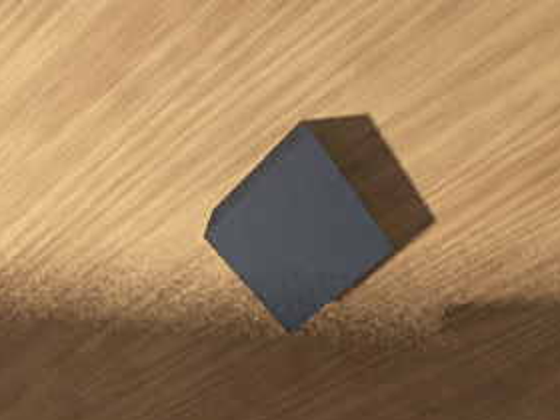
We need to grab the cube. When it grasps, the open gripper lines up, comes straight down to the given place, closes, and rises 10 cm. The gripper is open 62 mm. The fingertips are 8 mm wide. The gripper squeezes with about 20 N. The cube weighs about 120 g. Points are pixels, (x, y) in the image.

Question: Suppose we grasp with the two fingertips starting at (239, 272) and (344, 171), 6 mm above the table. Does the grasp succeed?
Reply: Yes
